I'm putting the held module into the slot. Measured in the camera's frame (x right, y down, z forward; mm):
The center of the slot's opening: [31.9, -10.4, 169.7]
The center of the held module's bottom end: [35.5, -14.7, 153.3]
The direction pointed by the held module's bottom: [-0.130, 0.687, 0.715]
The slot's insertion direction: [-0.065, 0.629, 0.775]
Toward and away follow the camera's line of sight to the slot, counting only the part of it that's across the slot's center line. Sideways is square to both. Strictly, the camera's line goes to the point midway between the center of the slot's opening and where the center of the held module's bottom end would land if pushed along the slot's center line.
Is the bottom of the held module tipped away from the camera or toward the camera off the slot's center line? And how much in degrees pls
toward, 6°
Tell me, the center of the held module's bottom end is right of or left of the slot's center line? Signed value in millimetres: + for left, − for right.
-4.9
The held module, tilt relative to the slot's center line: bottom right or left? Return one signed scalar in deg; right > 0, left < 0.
-2
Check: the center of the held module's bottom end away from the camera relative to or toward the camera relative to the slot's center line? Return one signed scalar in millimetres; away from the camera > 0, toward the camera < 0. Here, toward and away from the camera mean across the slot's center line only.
-5.7
